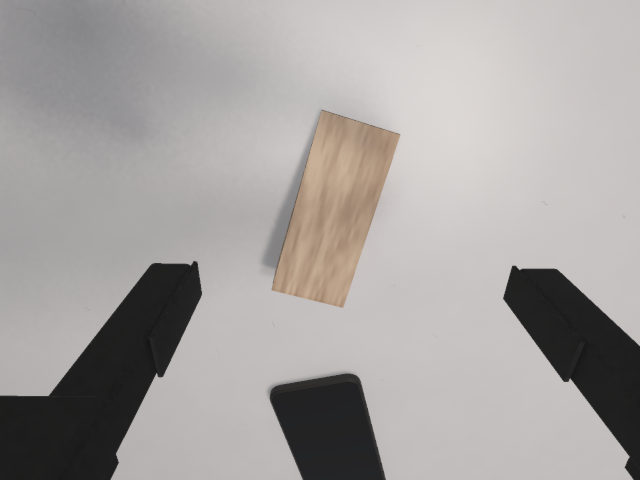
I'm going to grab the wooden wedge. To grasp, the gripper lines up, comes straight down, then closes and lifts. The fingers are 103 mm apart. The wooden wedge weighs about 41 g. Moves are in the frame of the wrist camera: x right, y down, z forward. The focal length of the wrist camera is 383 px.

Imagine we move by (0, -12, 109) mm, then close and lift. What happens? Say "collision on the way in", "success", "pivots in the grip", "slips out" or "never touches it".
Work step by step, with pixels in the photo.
Open fingertips: (255, 241) and (421, 244)
Their height above the table: 7 mm
Way in: clear.
The fingers overlap it by 15 mm from their tips.
Width at the pads: 49 mm
Once gripped, the pads press on it about 10° from head-on.
Weight: about 41 g
Center of mass: (325, 232), 9 mm horizontally from the middle of where it's gripped
The pads can hold that.
Answer: success

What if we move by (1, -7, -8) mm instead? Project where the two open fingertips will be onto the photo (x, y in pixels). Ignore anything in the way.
(195, 256) and (523, 261)

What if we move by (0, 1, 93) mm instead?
(250, 263) and (427, 265)

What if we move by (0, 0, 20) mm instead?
(216, 272) and (481, 276)

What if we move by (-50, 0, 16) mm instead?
(80, 273) and (353, 277)

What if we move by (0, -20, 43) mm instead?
(230, 223) and (460, 226)

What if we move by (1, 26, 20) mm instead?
(219, 340) and (485, 343)

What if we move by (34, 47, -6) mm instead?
(300, 427) and (622, 431)
